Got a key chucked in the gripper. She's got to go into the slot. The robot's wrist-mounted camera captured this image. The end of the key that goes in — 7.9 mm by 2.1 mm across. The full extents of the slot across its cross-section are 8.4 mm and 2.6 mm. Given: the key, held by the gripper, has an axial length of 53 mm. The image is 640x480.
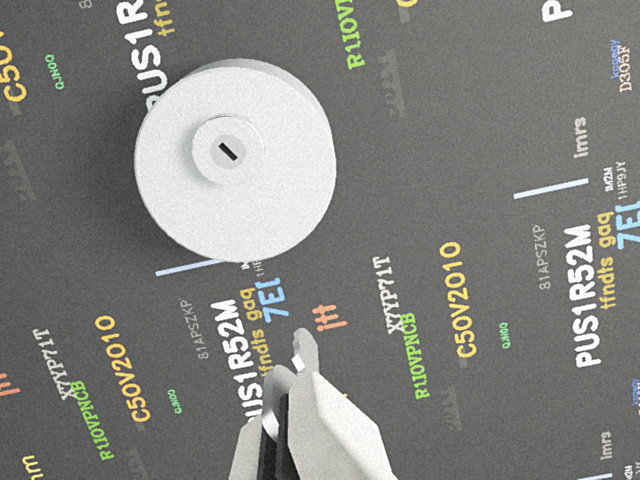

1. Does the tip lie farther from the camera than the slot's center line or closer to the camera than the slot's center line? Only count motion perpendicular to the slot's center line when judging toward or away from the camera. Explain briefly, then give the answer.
Tip at (304,333), slot at (228,151)
Gap along the axis ≈ 84.9 mm
Pushed straight in, it lands at (305,227)
Its miss has a component of 59.9 px farther from the camera
Scale that way ≈ 2.4 px/mm
Offset = 59.9 / 2.4 = 25.0 mm
Answer: Farther

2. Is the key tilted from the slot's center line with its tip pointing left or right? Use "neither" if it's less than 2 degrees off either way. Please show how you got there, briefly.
Tip at (304,333)
20 mm back along its center line: (305,371)
If it were straight, that would be at (304,372)
The difference has a component of 0.6 px right
At about 3.91 px/mm, that's 0.6 / 3.91 = 0.2 mm
Its rear end leans asin(0.2 / 20) = 1° that way, so its tip points left
Answer: neither

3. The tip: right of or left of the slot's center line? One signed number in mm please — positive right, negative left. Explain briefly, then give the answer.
Tip at (304,333), slot at (228,151)
Gap along the axis ≈ 84.9 mm
Pushed straight in, it lands at (305,227)
Its miss has a component of 90.2 px right
Scale that way ≈ 2.53 px/mm
Offset = 90.2 / 2.53 = 35.7 mm
Answer: 35.7
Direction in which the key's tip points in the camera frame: [-0.01, -0.34, 0.94]
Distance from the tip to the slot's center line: 43.5 mm
